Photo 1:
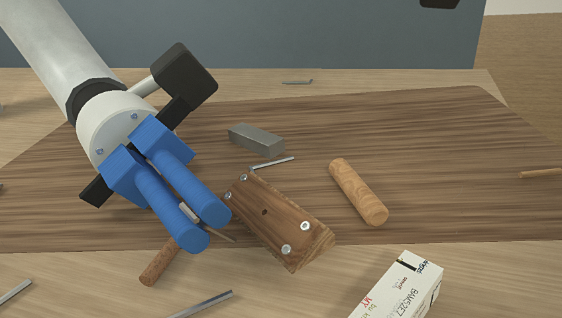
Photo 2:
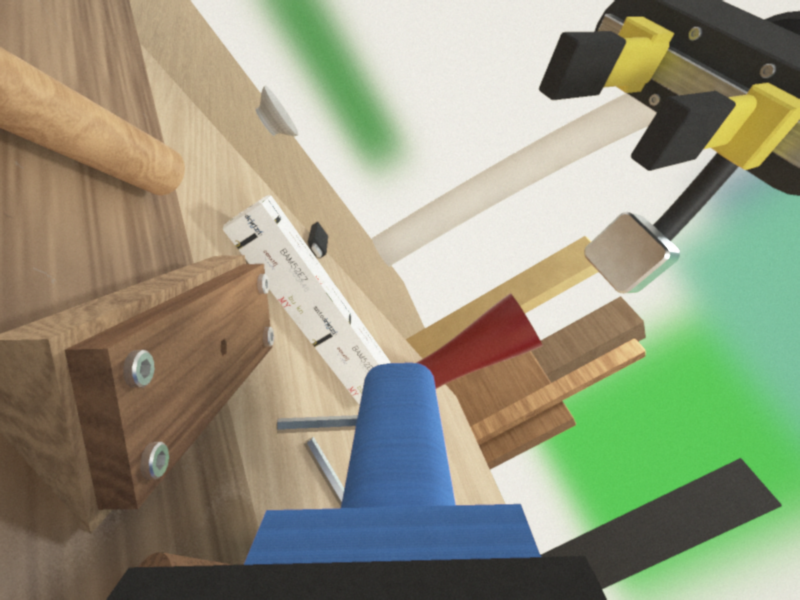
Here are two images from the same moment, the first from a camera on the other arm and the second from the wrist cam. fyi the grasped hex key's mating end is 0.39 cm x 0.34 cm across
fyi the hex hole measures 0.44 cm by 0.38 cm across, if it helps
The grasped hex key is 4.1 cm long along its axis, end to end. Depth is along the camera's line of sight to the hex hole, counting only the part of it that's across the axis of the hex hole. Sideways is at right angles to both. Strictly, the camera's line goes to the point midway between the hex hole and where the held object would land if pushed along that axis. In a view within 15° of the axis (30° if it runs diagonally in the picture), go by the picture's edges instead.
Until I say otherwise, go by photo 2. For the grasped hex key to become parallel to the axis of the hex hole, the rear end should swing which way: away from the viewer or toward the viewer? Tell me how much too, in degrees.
Toward, 8 degrees

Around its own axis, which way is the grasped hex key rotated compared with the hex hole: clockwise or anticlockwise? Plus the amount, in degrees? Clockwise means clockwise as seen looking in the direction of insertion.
Can't tell exactly from this view: somewhere between 17 degrees clockwise and 14 degrees anticlockwise. A closer look or another angle would help.
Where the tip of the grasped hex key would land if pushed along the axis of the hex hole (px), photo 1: (243, 246)
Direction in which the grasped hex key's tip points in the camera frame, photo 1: [0.42, 0.47, 0.78]
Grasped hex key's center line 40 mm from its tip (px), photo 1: (192, 217)
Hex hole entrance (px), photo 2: (223, 347)
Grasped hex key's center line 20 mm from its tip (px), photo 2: (352, 422)
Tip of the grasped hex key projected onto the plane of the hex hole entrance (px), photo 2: (242, 426)
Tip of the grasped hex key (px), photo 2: (277, 425)
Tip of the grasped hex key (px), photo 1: (234, 240)
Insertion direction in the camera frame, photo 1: [0.48, 0.56, 0.68]

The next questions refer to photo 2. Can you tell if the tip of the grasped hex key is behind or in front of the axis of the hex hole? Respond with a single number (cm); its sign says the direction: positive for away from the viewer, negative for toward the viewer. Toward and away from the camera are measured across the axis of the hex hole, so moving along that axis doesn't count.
1.5

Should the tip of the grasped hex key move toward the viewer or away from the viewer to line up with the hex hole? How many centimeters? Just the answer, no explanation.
Toward, 1.5 cm
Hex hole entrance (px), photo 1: (264, 212)
